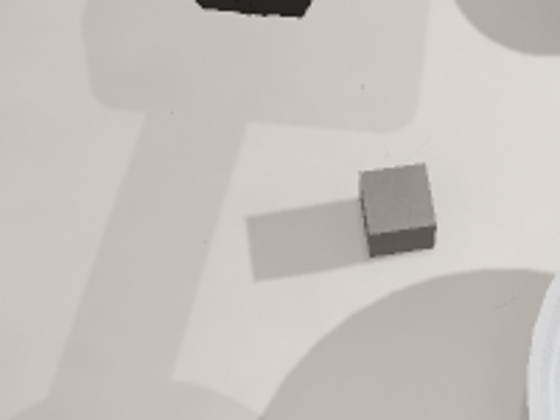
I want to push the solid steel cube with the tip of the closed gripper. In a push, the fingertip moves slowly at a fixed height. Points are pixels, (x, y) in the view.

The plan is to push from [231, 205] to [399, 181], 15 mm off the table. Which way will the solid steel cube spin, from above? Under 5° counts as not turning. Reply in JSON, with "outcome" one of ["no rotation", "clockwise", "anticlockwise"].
{"outcome": "clockwise"}
